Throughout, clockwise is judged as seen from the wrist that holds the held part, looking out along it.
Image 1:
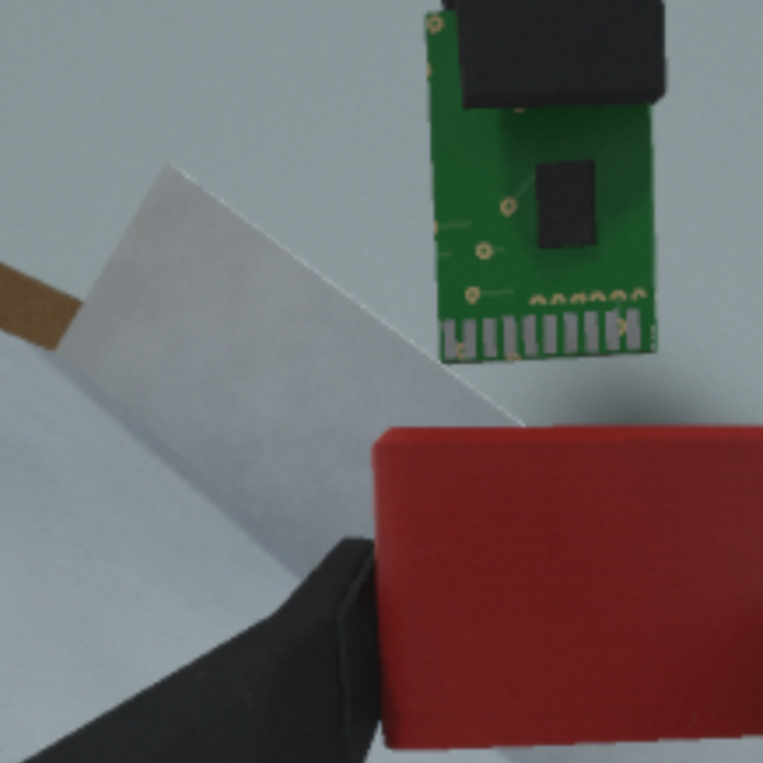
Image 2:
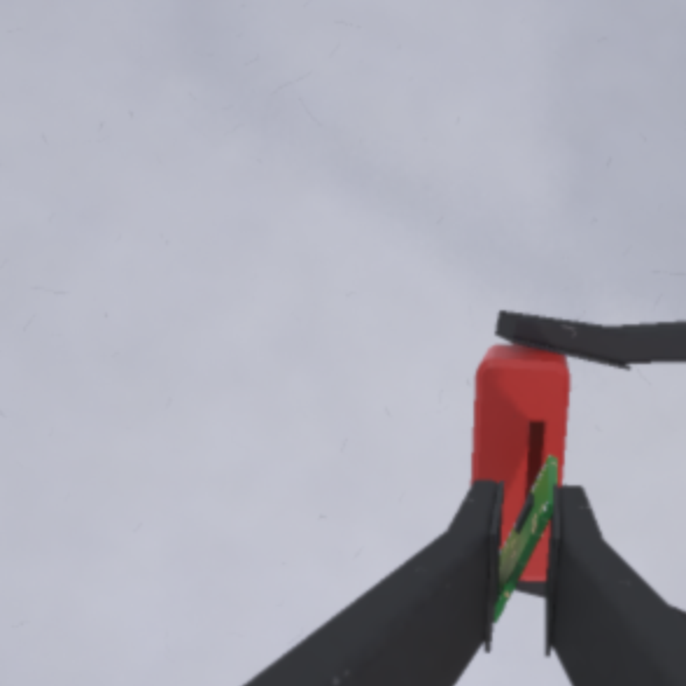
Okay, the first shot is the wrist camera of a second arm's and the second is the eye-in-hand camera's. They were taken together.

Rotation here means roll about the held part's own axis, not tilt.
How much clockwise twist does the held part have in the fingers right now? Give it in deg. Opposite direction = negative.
22.2
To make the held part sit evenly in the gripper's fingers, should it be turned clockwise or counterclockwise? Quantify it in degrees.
Counterclockwise, 22.2°
